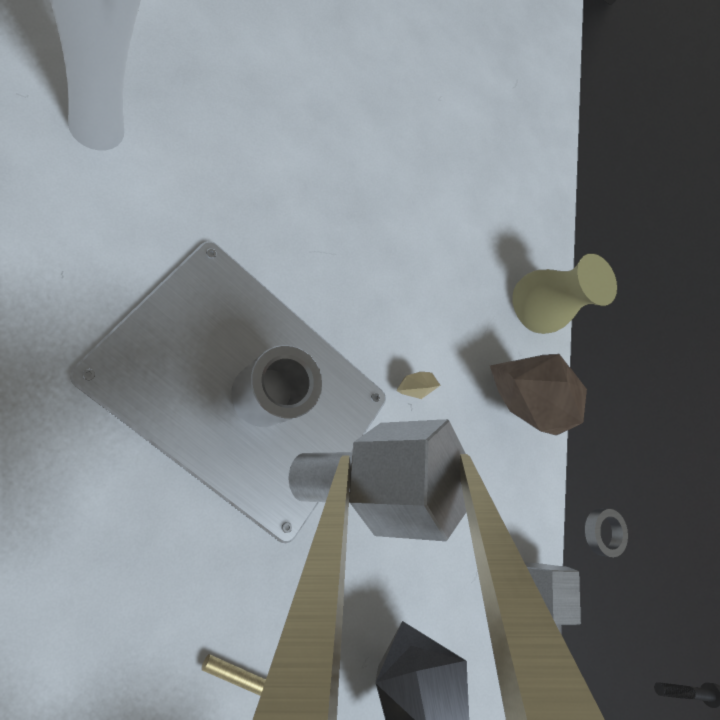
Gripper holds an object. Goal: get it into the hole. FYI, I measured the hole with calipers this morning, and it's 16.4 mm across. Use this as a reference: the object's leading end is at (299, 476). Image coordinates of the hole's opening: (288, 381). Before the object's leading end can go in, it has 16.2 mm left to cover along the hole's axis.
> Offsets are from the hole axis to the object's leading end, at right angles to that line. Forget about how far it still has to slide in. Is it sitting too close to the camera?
Yes

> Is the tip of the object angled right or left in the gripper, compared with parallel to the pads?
Left
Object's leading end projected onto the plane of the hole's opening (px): (283, 477)
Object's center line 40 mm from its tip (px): (419, 478)

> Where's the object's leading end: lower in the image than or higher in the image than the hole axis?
Lower
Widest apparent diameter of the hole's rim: 48 px
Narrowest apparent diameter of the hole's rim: 45 px
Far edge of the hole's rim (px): (309, 375)

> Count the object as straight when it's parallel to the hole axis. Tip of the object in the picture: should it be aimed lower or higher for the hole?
lower

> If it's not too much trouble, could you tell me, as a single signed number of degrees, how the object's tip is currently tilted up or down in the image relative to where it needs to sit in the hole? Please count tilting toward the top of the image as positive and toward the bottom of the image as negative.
+11°

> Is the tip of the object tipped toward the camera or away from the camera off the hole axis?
Toward

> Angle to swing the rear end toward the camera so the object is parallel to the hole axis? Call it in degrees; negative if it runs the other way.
31
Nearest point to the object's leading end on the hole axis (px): (303, 372)
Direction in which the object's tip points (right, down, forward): [-0.85, 0.11, 0.52]
